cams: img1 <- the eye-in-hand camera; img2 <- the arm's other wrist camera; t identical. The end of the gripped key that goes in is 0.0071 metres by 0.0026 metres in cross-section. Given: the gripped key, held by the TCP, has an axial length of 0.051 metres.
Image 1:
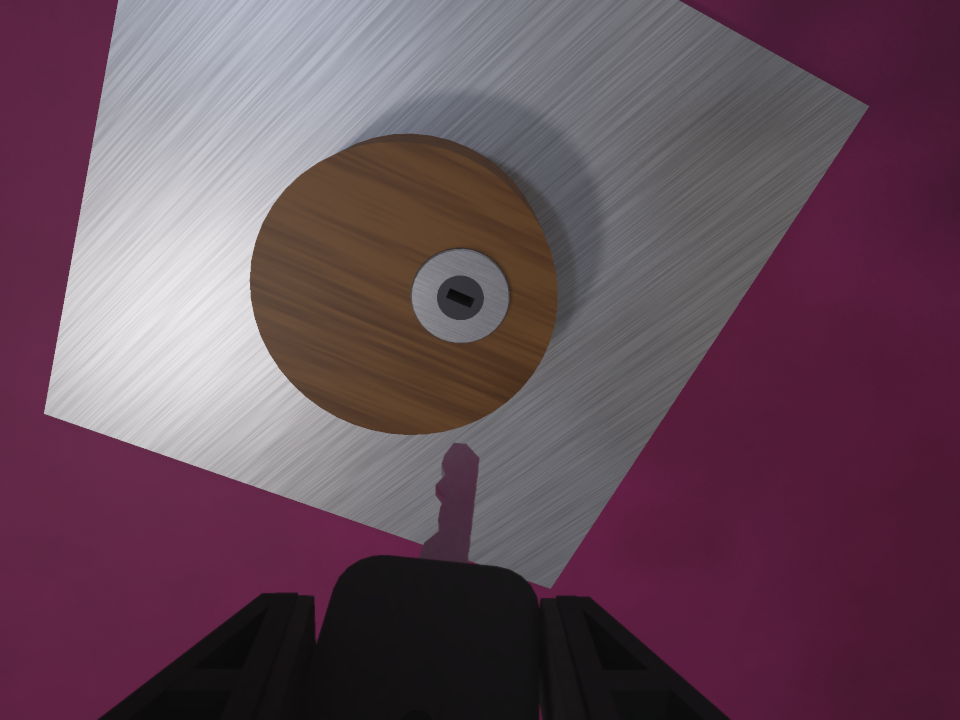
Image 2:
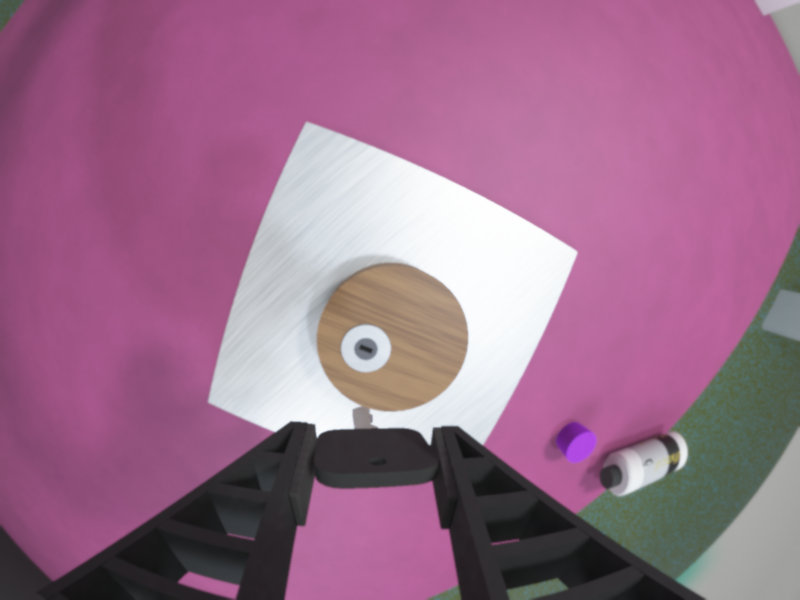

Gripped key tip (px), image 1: [459, 448]
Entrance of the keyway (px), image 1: [460, 298]
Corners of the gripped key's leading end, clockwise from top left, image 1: [453, 442], [466, 443], [465, 454], [453, 453]
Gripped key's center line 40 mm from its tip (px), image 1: [423, 687]
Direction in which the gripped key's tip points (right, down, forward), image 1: [0.08, -0.59, 0.80]
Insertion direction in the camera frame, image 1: [0.00, -0.41, 0.91]
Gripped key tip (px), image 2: [361, 410]
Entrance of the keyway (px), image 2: [365, 349]
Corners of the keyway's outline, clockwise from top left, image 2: [360, 344], [373, 349], [371, 353], [358, 349]
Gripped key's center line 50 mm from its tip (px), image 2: [380, 478]
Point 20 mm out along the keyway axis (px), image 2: [366, 361]
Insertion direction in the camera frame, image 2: [-0.10, -0.18, 0.98]
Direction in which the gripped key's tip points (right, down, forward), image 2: [-0.18, 0.03, 0.98]
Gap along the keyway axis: 73.3 mm
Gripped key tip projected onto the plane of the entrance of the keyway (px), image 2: [362, 345]
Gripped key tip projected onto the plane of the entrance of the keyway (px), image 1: [466, 305]

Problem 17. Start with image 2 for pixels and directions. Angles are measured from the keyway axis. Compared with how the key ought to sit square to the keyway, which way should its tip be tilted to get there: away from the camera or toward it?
Toward it

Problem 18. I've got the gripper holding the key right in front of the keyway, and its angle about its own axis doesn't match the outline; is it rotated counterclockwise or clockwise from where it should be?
It's rotated 21° counterclockwise from where it should be.

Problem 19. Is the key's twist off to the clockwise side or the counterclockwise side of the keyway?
counterclockwise

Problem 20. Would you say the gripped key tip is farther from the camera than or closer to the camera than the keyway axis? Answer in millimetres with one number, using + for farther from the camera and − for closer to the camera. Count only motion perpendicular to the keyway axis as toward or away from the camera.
-2.1

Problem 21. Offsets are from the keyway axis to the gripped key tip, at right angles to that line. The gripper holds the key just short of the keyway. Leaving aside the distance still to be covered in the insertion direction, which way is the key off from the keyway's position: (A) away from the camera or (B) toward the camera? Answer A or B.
B
